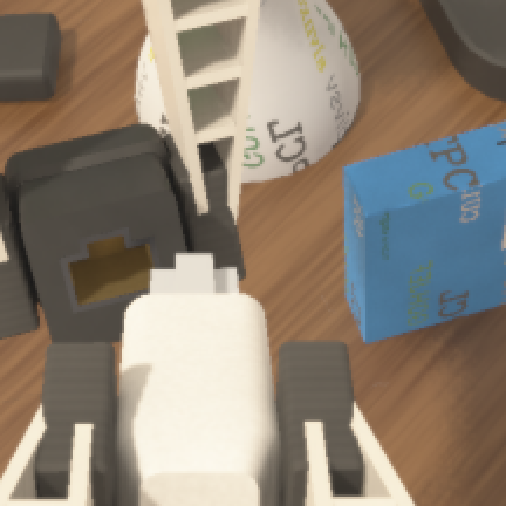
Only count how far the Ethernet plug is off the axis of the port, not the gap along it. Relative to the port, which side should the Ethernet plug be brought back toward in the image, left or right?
Left

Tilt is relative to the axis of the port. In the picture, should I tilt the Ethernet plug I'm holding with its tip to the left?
Yes

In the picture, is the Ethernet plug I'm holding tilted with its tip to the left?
No

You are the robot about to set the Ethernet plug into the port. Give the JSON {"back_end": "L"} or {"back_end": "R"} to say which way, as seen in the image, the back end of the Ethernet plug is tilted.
{"back_end": "L"}

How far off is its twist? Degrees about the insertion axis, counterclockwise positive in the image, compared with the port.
-11
